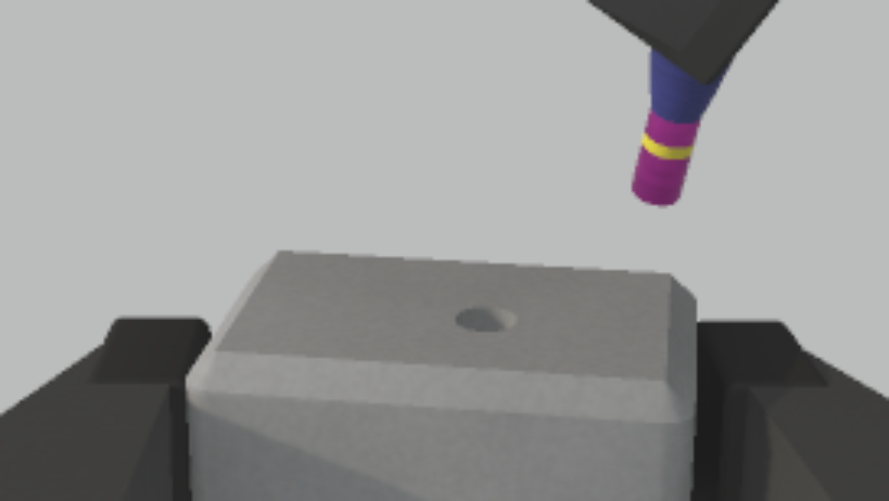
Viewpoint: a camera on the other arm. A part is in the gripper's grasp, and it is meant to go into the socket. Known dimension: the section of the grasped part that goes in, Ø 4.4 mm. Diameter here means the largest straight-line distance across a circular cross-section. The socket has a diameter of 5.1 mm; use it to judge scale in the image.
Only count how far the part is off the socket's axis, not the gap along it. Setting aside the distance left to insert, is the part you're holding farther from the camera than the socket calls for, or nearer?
Farther

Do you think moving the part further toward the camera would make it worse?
No

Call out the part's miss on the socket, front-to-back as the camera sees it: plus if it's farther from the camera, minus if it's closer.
+15.8 mm

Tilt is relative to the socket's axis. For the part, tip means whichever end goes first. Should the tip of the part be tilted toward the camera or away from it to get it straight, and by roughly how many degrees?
Toward the camera, 14°

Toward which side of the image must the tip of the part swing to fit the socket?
Right

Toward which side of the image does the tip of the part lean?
Left

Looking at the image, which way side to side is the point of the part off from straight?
Left

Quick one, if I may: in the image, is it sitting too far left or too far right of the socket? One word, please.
right

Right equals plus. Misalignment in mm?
13.9 mm
